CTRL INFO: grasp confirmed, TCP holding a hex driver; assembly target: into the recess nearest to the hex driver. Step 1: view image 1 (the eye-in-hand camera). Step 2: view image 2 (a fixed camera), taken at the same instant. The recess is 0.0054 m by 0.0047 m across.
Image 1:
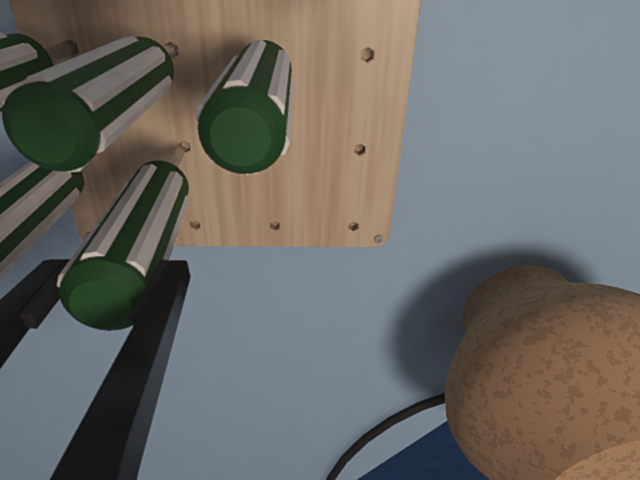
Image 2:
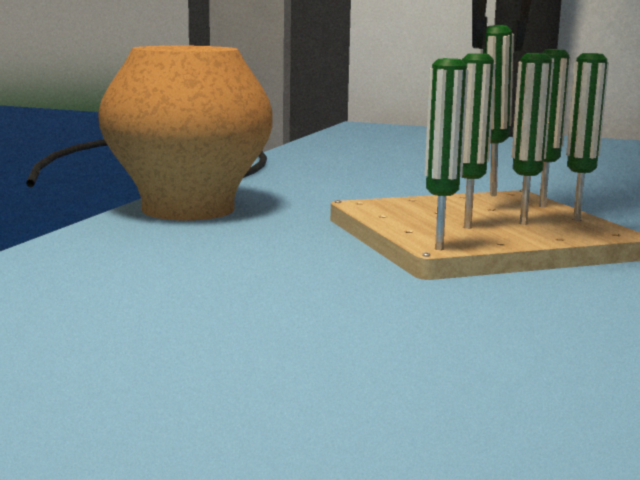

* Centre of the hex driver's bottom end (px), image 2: x=493, y=195
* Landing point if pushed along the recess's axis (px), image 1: x=183, y=144
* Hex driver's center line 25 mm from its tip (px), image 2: x=494, y=158
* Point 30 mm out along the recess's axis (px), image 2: x=494, y=164
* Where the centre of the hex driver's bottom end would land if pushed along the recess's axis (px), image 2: x=492, y=210
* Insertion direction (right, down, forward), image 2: [-0.02, 0.97, 0.26]
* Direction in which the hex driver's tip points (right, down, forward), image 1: [-0.12, -0.48, 0.87]
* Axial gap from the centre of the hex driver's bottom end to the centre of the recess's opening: 9.7 mm
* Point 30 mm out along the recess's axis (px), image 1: x=167, y=174
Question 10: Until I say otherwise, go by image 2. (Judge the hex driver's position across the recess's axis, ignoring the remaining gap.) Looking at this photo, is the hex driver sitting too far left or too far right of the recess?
It's sitting too far right.
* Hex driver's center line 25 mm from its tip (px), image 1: x=168, y=171
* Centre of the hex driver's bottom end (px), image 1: x=178, y=152
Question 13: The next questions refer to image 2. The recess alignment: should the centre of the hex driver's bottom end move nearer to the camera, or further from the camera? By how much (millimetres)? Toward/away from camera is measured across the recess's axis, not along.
1.1 mm further
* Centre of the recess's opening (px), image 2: x=491, y=209
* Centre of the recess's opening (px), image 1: x=184, y=147
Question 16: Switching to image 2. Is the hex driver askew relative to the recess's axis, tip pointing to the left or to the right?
Right
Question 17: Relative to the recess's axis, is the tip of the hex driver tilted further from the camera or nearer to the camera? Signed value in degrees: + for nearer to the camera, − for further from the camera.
-6
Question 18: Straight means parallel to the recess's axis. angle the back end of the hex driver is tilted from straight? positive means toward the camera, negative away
+6°
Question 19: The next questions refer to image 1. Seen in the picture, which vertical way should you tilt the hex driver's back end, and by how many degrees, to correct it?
Down, 3°
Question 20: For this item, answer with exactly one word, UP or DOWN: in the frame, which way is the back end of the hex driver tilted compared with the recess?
UP
